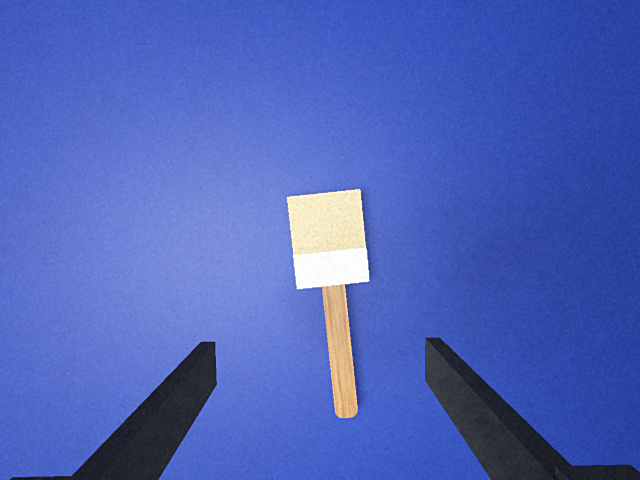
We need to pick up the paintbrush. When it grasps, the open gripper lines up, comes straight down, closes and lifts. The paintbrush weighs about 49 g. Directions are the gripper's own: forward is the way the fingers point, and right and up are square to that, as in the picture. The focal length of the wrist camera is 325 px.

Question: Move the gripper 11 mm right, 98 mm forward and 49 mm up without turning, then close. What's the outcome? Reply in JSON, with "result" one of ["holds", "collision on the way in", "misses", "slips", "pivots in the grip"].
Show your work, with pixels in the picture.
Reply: Open fingertips: (267, 247) and (398, 245)
Their height above the table: 6 mm
Way in: clear.
The fingers overlap it by 7 mm from their tips.
Width at the pads: 57 mm
Once gripped, the pads press on it head-on.
Weight: about 49 g
Center of mass: (332, 279), 25 mm horizontally from the middle of where it's gripped
The pads can hold that.
Answer: {"result": "holds"}
